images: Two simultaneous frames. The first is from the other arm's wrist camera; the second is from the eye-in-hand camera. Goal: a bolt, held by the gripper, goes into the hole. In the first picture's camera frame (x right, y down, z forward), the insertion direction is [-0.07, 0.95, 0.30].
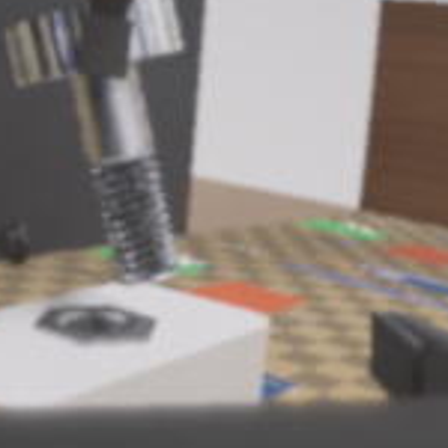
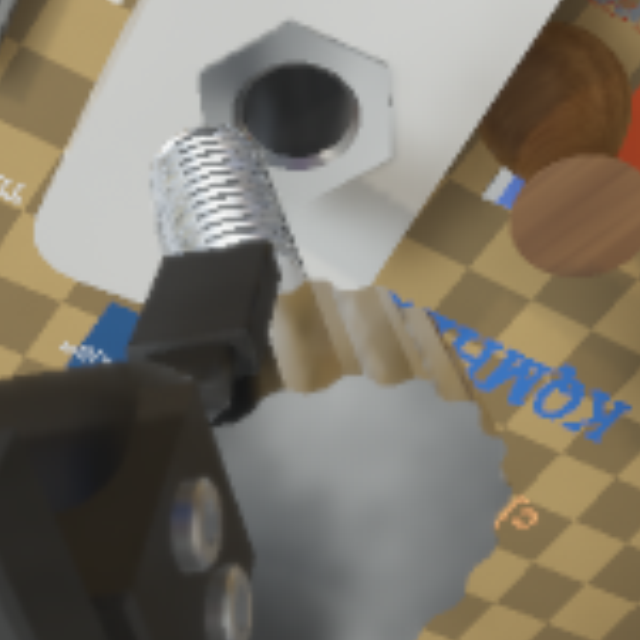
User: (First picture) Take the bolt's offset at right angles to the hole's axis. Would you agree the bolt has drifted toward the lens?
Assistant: Yes
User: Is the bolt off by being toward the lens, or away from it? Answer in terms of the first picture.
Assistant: Toward the lens, 2.0 mm.
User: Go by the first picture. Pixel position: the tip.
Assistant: (148, 276)
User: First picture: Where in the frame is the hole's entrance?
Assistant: (97, 321)
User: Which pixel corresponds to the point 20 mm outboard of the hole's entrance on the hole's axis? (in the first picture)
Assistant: (100, 257)
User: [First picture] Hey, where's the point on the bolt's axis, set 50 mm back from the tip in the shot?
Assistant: (111, 112)
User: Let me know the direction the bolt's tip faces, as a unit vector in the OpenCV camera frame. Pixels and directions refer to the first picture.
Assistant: [0.21, 0.93, 0.29]
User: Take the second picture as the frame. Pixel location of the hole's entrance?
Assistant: (296, 117)
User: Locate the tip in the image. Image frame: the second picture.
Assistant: (205, 171)
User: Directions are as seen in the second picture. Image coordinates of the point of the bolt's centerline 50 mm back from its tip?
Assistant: (261, 368)
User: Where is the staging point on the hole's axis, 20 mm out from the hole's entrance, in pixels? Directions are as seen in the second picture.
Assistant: (289, 181)
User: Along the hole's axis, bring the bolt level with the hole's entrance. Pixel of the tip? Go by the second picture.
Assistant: (217, 122)
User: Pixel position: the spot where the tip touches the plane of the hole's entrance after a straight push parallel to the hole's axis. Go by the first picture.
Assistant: (144, 326)
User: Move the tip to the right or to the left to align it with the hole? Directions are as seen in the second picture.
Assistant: Right
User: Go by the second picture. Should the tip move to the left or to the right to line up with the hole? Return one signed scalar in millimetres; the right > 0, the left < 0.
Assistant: 14.2
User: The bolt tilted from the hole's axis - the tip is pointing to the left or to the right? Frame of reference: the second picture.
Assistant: Left
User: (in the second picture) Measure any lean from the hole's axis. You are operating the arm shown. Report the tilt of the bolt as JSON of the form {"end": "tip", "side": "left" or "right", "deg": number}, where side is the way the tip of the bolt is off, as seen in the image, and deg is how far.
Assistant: {"end": "tip", "side": "left", "deg": 16}
